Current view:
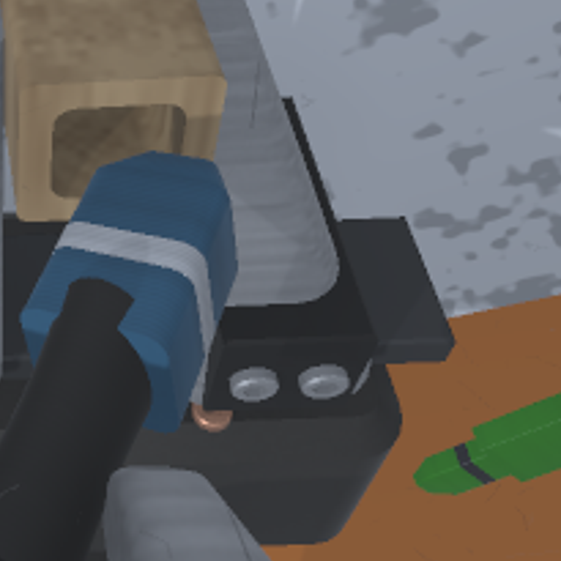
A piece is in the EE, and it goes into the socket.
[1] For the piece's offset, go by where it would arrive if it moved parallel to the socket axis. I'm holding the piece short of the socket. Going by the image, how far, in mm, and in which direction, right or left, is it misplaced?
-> 5.1 mm, right

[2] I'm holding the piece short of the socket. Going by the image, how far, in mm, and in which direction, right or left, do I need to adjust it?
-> 5.1 mm, left

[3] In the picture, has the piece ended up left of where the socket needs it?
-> No

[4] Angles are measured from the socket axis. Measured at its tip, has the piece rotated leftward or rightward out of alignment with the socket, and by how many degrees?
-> Rightward, 28°

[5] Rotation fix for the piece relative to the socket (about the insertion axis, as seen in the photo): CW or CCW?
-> CW

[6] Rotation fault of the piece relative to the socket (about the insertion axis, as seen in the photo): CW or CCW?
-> CCW

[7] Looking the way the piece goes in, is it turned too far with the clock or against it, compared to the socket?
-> Against it
